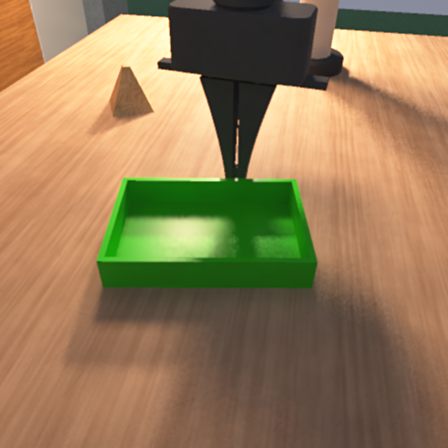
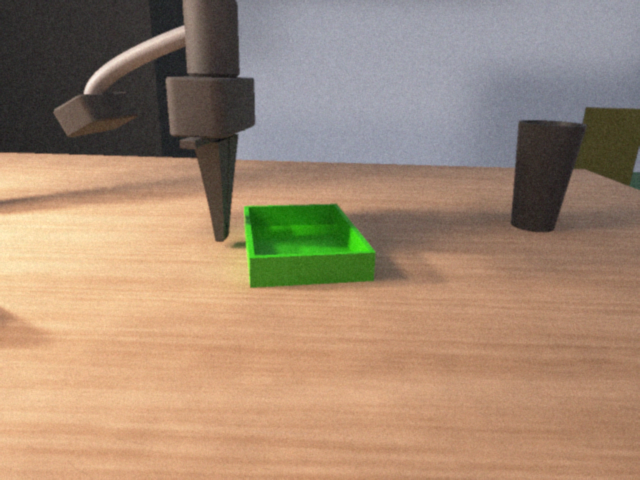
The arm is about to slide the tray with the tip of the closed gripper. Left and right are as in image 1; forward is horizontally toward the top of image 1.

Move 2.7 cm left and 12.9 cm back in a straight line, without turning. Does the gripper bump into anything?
Yes.
